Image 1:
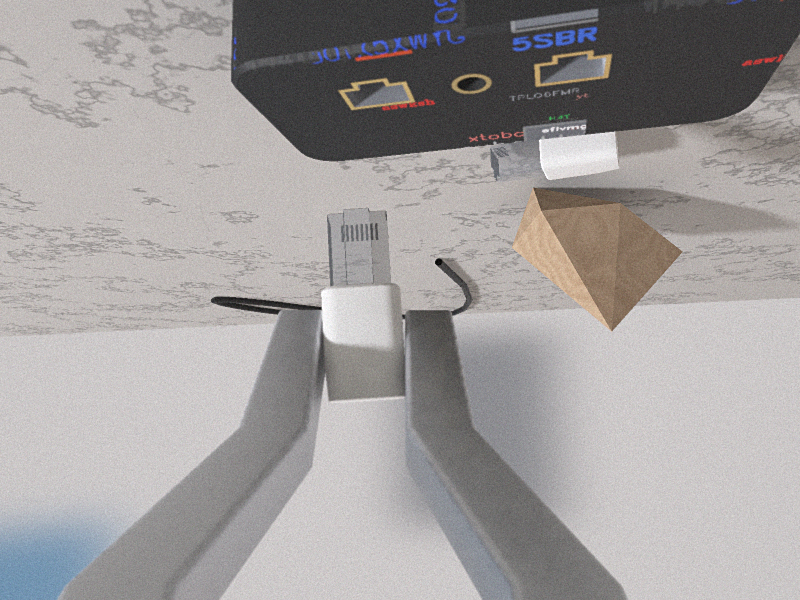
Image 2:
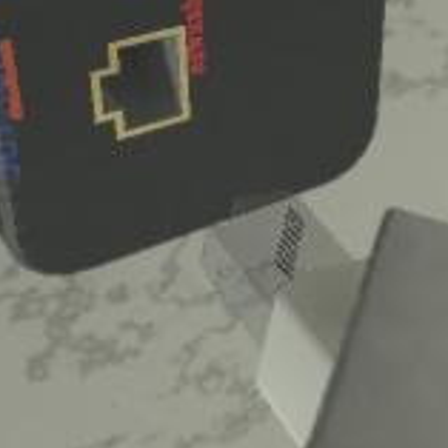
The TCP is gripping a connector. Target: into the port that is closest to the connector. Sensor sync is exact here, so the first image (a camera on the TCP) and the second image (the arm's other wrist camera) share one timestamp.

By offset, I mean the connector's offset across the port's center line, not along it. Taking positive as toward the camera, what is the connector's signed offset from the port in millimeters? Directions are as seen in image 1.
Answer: -1.4 mm
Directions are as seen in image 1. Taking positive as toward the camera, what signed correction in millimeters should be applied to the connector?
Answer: +1.4 mm
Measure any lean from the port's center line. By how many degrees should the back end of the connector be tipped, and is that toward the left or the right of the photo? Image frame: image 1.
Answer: 3°, toward the left.
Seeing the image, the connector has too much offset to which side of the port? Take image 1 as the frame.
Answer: The left
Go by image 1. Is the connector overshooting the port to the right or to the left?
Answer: left
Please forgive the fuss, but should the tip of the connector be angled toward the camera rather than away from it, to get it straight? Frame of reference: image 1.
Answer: Yes
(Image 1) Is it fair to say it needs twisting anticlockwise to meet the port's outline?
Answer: Yes
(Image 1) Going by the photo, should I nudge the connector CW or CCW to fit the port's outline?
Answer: Nudge it 13° CCW.
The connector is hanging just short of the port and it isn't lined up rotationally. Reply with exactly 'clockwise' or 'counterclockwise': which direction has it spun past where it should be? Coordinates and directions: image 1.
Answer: clockwise
